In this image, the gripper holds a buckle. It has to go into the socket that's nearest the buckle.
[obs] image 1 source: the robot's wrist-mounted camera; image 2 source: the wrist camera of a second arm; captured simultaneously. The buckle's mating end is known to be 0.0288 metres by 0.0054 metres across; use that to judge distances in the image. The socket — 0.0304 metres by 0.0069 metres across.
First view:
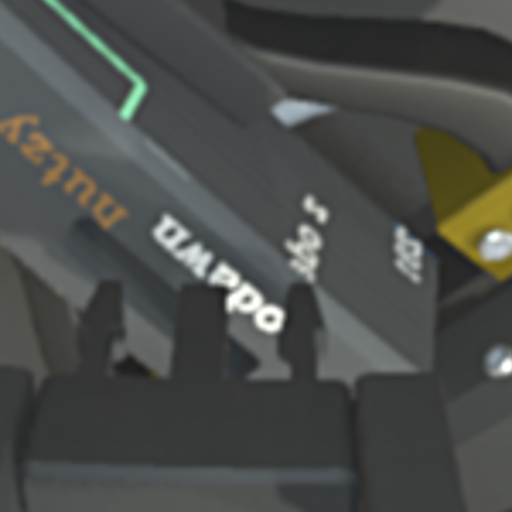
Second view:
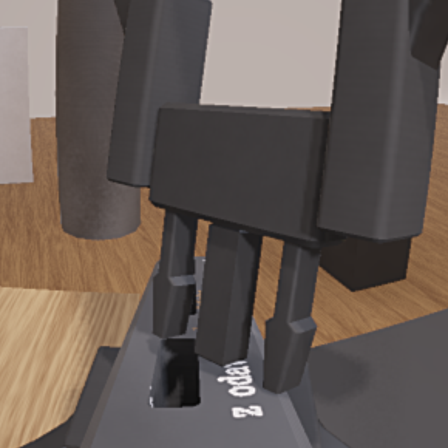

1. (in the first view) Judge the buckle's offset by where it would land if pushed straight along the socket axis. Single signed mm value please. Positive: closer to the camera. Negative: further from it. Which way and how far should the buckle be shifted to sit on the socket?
-4.9
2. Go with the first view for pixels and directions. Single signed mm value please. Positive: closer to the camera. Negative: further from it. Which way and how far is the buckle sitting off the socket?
4.9
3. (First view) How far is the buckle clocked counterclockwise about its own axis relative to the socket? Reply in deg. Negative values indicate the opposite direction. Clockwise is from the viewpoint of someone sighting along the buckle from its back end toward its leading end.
43.5
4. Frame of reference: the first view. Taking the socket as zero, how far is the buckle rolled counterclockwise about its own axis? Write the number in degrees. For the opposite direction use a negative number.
43.5
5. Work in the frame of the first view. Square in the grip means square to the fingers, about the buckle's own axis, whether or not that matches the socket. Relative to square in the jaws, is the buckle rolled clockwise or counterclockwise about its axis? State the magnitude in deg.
0.0°
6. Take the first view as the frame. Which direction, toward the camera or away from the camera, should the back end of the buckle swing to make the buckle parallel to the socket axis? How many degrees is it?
5.8° away
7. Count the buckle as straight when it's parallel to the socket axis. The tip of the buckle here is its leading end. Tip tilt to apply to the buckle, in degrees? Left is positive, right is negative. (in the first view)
-6.9°
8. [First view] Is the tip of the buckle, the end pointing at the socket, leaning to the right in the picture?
No
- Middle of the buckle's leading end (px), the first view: [205, 299]
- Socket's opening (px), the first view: [159, 304]
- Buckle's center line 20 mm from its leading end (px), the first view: [196, 399]
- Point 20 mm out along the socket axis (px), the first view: [119, 407]
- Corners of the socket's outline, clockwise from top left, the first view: [52, 241], [85, 211], [266, 363], [230, 389]
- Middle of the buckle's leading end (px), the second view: [220, 358]
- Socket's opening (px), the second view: [176, 367]
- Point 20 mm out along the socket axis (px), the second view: [171, 240]
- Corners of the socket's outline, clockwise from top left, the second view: [160, 338], [197, 337], [200, 406], [146, 407]
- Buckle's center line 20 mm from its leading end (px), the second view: [236, 228]
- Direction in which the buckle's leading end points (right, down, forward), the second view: [-0.12, 0.99, -0.01]
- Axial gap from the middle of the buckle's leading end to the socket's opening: 0.0022 m
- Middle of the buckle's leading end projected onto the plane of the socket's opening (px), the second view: [220, 371]
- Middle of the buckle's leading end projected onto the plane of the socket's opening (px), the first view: [209, 289]
